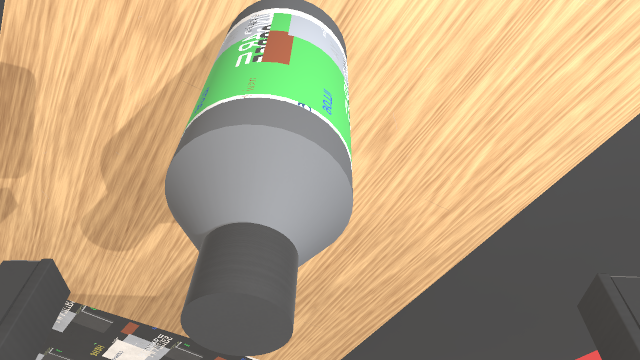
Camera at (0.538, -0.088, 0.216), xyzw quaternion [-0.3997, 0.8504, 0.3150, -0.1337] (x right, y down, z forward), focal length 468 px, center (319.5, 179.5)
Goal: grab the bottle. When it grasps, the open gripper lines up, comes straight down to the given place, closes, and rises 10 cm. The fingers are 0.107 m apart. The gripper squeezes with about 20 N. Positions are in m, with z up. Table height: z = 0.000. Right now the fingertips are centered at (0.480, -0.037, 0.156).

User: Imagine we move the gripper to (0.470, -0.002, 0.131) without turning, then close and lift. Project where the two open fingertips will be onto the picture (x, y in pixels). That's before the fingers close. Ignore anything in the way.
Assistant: (66, 269) and (437, 279)

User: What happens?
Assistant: It's held firmly, and lifts cleanly.
